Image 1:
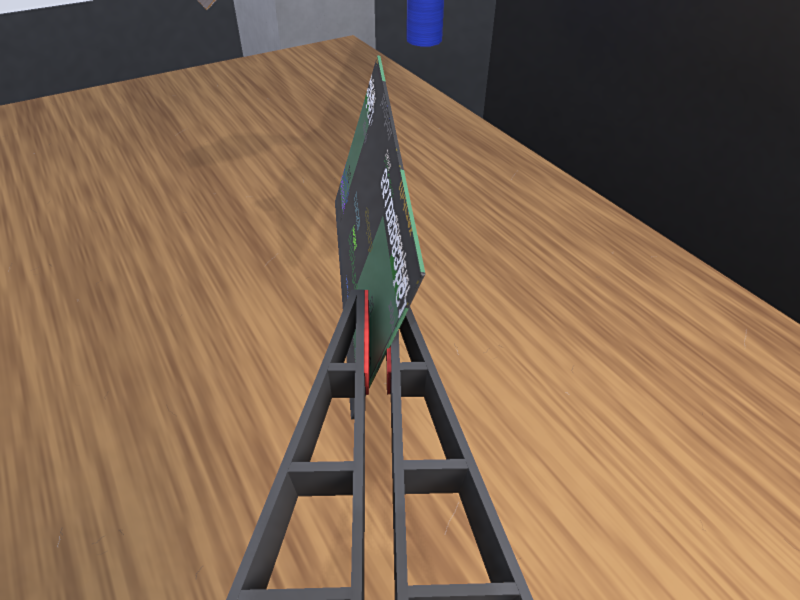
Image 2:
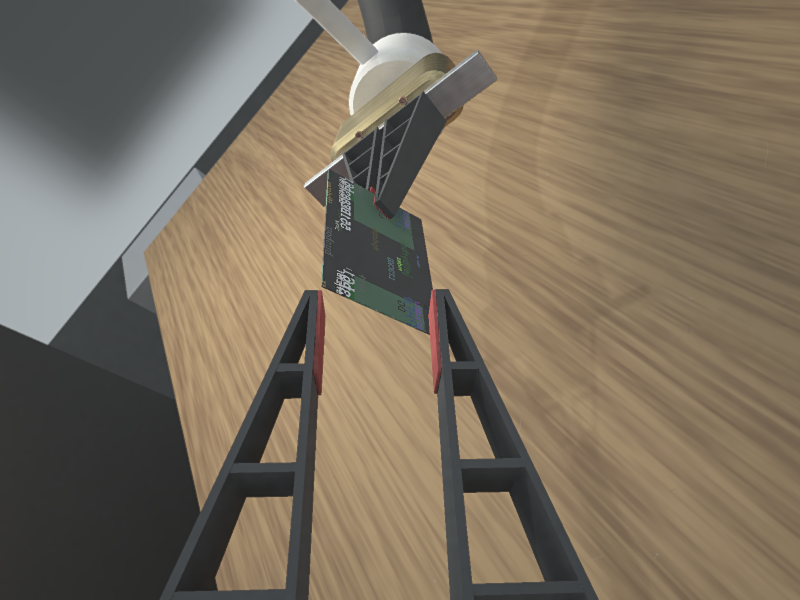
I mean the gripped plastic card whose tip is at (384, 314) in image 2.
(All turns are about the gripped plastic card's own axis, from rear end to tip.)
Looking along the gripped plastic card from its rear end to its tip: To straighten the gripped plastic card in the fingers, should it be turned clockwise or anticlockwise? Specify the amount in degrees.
16 degrees anticlockwise
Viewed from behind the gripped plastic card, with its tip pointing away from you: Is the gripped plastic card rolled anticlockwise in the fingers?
no
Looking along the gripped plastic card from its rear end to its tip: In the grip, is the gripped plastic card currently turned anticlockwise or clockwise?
clockwise
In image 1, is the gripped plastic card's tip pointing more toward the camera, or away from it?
away
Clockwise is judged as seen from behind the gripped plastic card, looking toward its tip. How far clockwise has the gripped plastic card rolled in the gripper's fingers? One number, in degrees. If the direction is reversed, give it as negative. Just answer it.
16
